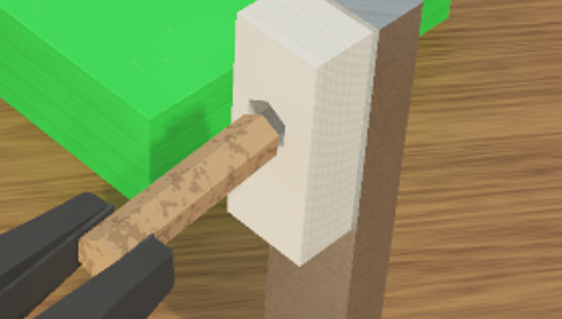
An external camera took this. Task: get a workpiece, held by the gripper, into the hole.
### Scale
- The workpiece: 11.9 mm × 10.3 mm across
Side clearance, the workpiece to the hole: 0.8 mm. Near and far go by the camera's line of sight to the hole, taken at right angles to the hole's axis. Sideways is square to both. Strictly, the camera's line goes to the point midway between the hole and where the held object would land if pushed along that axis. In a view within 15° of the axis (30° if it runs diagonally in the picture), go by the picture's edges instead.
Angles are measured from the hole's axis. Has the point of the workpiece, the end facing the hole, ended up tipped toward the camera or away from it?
Away from it

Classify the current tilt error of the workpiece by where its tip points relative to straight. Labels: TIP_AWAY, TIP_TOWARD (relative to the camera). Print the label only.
TIP_AWAY

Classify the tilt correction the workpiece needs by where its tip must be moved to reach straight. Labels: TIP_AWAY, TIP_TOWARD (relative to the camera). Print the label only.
TIP_TOWARD

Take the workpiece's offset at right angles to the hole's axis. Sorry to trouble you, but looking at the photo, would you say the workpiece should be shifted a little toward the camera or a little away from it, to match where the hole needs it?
away

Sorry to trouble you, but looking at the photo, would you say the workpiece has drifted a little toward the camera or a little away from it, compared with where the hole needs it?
toward

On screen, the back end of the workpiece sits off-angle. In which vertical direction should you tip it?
Up
